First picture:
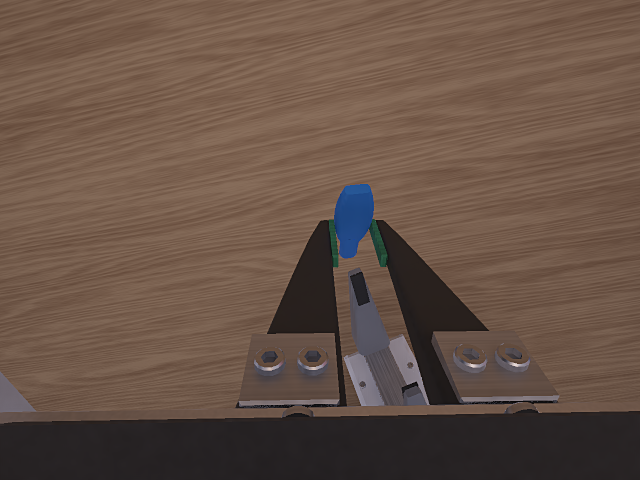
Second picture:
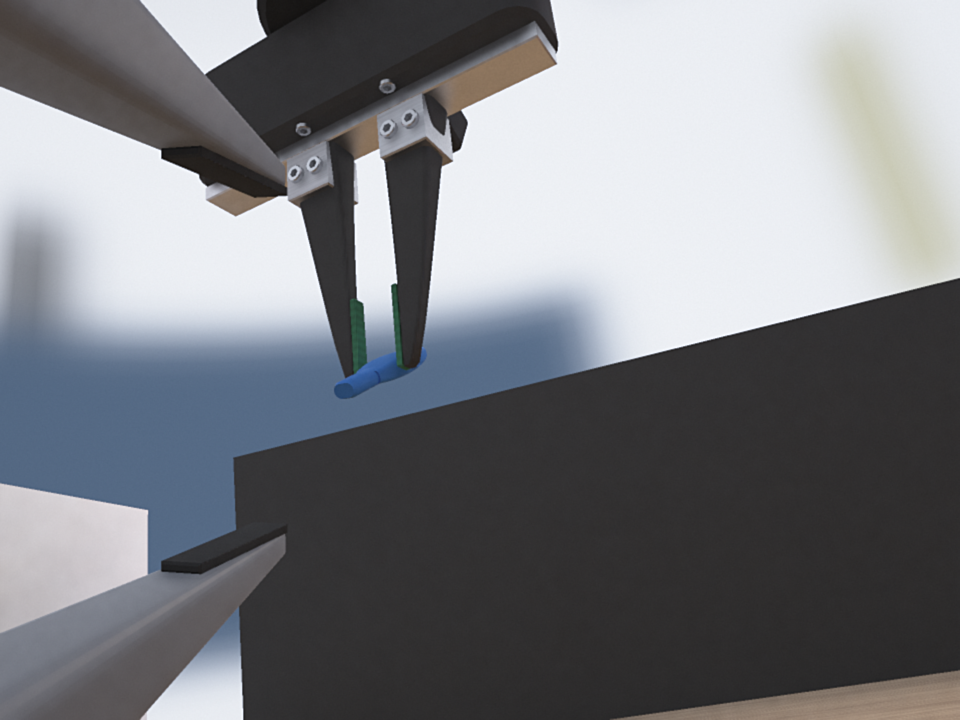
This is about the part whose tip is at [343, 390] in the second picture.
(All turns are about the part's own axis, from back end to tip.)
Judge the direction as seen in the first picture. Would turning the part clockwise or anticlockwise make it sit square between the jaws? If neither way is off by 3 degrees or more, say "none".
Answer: Clockwise
